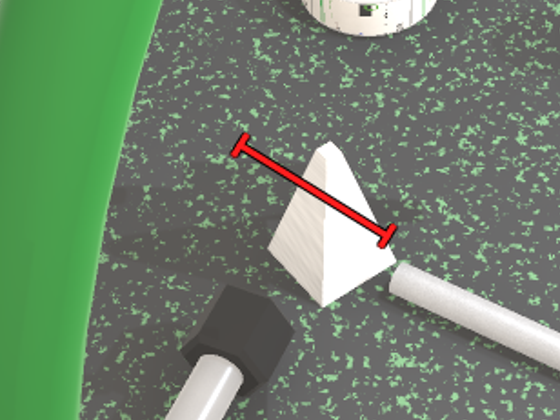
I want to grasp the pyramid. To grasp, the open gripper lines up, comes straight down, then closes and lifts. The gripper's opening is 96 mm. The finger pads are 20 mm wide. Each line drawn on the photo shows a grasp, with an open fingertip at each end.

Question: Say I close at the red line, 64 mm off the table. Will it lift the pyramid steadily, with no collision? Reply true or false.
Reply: true
